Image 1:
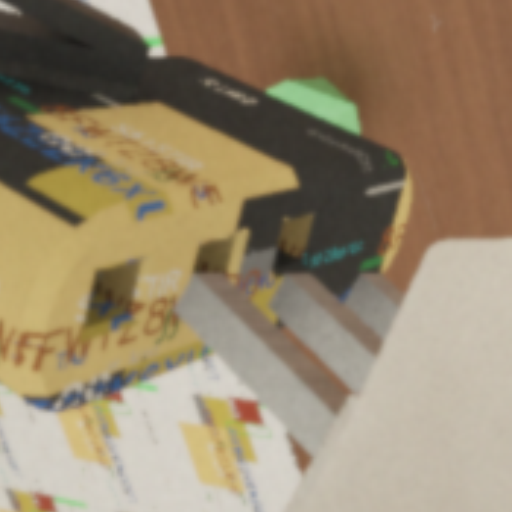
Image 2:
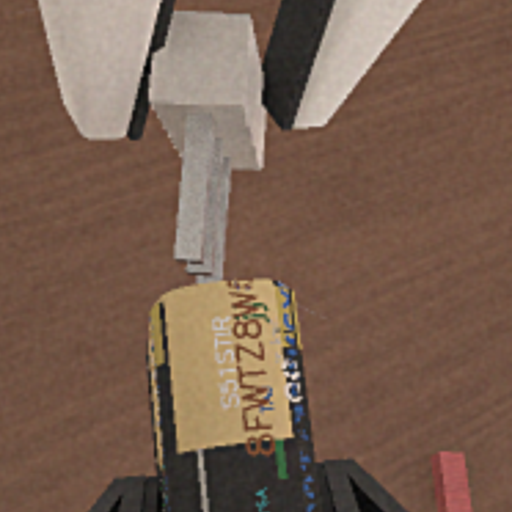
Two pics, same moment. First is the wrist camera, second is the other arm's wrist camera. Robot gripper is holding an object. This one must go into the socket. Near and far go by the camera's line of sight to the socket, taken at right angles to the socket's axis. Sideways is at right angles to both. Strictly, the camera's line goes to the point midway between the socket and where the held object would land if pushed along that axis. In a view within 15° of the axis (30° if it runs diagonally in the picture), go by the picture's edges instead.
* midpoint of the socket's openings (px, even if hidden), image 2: (205, 312)
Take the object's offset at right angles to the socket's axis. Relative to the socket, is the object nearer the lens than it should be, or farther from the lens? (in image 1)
Farther
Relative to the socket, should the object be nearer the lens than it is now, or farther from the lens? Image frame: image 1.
Nearer
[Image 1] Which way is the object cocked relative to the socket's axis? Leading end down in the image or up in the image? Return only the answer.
up
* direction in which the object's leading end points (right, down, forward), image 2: [-0.06, 0.98, -0.21]
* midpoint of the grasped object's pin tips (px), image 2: (199, 274)
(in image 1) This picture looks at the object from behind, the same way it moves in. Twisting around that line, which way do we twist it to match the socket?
Counterclockwise.
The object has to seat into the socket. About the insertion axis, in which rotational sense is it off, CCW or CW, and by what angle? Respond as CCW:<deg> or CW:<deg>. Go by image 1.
CW:11
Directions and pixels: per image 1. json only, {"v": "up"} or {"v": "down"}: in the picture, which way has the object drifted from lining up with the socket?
{"v": "up"}
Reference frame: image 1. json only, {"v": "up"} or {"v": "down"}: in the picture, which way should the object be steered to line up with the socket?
{"v": "down"}
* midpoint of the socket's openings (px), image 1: (216, 268)
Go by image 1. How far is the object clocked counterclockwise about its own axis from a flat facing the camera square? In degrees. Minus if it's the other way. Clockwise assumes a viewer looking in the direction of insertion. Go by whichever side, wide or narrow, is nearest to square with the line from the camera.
25
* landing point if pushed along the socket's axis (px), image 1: (238, 261)
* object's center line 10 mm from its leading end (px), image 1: (358, 356)
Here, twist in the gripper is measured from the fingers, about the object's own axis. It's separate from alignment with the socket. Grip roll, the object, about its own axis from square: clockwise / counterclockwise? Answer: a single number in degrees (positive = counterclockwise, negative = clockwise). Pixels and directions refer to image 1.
-33
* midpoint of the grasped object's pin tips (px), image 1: (288, 289)
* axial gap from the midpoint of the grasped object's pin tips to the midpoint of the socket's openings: 6.5 mm
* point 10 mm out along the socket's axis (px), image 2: (198, 245)
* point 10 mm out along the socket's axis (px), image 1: (297, 313)
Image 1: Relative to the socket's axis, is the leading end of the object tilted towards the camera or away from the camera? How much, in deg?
0°
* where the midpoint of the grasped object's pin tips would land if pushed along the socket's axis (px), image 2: (204, 316)
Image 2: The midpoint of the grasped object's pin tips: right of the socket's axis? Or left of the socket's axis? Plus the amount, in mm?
0.3 mm left
